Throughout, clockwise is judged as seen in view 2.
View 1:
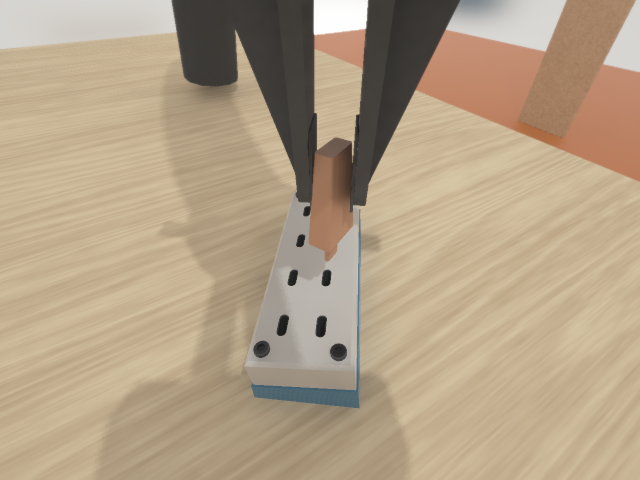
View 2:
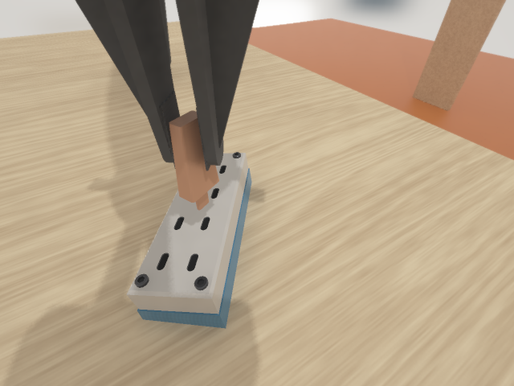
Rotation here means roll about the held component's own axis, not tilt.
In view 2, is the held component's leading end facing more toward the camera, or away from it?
Away
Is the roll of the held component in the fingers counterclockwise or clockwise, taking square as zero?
Clockwise
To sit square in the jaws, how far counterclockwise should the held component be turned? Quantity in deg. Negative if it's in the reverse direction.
27
